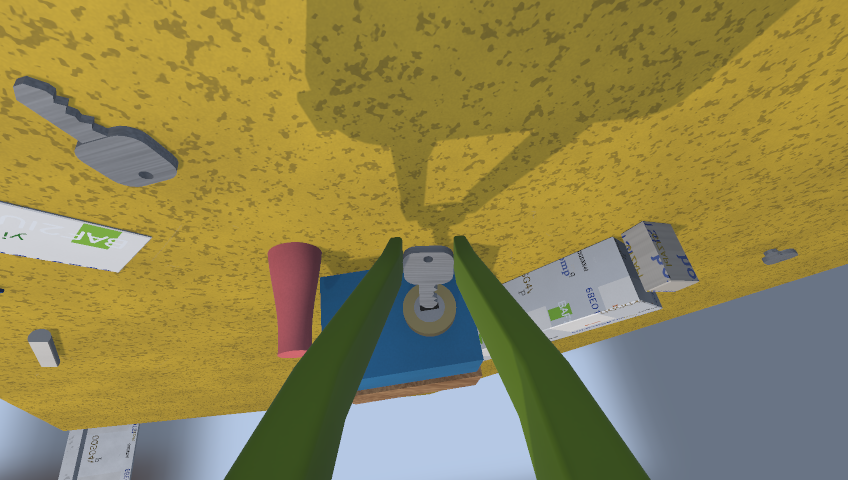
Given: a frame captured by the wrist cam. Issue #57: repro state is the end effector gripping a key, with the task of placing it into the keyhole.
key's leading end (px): [429, 305]
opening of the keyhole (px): [429, 306]
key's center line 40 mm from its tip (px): [427, 249]
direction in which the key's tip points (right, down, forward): [0.03, 0.68, 0.73]
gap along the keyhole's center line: 2 mm
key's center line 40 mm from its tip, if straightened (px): [426, 274]
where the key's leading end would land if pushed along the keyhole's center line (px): [429, 306]

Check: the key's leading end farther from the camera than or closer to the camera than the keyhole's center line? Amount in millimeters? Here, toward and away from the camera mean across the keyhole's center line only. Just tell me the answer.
0 mm

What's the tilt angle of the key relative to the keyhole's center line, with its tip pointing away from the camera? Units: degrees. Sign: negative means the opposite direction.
-17

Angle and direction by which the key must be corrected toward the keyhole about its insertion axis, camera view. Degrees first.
7° counterclockwise

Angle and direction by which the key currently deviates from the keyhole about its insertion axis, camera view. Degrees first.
7° clockwise
